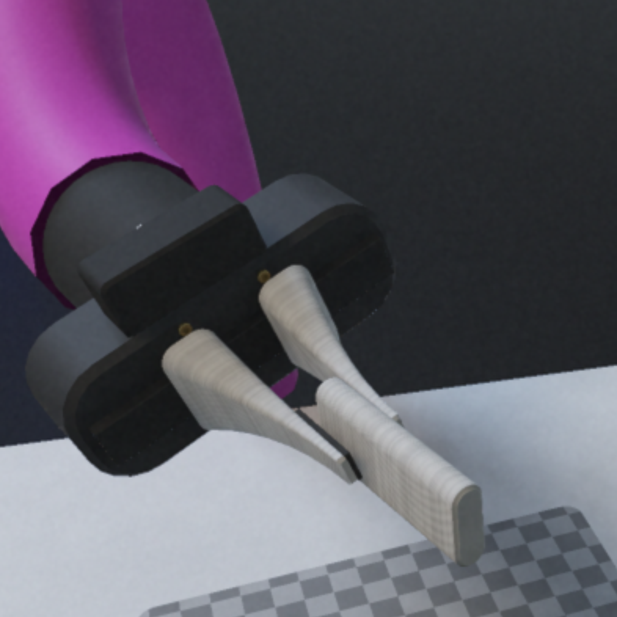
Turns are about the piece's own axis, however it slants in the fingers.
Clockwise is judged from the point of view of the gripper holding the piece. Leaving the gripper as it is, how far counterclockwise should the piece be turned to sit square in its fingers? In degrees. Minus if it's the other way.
-17

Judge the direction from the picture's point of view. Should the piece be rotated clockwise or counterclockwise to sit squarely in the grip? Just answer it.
Counterclockwise

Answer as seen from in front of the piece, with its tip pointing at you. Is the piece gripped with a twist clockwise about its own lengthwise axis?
Yes
